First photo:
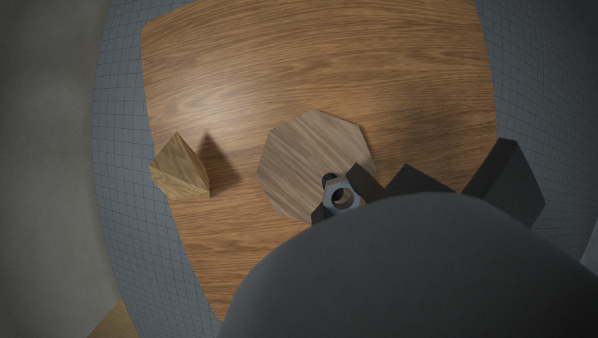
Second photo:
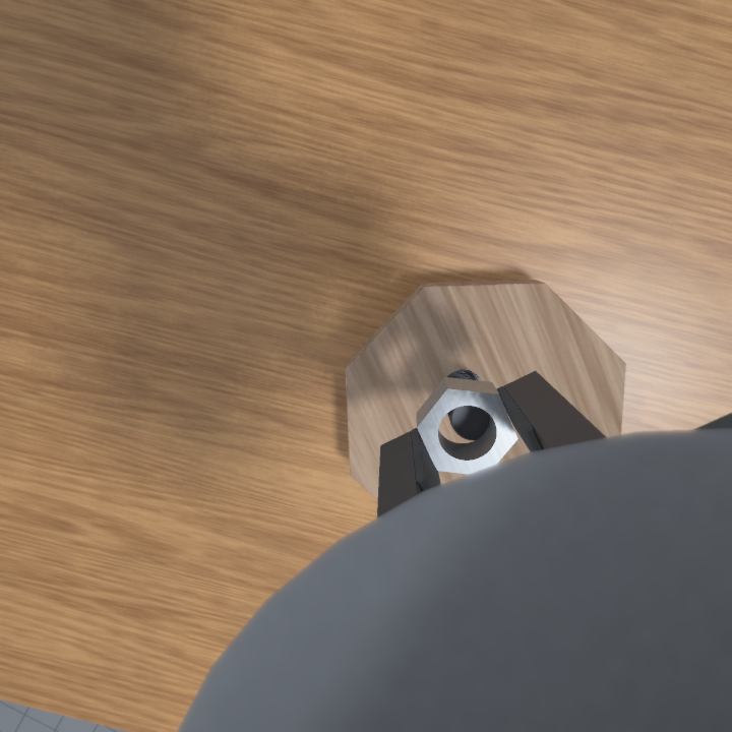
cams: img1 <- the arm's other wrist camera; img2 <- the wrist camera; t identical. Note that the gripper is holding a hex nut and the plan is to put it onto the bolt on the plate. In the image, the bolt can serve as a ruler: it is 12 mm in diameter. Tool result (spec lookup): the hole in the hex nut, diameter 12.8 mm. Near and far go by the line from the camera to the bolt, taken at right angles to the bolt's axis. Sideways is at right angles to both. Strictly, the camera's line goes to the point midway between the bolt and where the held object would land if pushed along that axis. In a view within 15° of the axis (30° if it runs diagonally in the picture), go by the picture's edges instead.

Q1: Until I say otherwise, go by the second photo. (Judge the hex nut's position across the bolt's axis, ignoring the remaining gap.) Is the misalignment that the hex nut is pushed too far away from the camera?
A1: No

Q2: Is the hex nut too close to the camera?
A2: Yes.

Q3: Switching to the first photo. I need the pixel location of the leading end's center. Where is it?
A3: [340, 193]

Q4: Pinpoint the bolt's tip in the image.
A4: [334, 192]

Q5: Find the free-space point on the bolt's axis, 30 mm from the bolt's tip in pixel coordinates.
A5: [340, 212]

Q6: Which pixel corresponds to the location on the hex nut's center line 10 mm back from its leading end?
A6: [342, 198]

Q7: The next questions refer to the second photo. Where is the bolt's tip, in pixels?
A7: [474, 418]

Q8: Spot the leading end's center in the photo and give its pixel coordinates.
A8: [462, 418]

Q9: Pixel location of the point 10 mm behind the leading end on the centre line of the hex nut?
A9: [467, 432]

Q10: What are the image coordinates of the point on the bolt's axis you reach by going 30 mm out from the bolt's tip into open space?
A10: [496, 469]

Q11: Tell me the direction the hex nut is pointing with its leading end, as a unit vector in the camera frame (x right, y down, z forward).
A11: [0.07, -0.24, 0.97]

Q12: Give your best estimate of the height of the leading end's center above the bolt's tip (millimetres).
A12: 2.3 mm

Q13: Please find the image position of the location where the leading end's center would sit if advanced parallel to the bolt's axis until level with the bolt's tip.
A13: [461, 415]

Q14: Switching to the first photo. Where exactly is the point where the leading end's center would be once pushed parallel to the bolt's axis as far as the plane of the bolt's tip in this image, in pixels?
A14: [339, 191]
